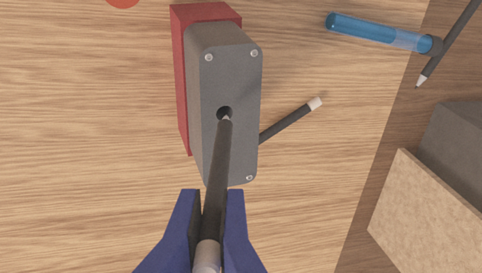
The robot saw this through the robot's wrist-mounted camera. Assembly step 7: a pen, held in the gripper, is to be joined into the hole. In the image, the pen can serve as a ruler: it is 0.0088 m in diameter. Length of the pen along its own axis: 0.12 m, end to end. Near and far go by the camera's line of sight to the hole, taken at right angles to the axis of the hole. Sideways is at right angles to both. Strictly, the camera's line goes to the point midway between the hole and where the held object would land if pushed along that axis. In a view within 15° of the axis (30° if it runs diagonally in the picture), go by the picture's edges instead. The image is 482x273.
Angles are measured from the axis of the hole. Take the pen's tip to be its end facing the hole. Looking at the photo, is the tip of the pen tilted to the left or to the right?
To the right.
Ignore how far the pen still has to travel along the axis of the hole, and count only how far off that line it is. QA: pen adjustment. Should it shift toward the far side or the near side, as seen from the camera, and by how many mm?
Far side, 2.5 mm
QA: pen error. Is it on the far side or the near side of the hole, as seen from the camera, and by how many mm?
Near side, 2.5 mm
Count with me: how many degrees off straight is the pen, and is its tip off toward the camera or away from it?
13 degrees, away from the camera.
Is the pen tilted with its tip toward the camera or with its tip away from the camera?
It's tilted 13° with its tip away from the camera.
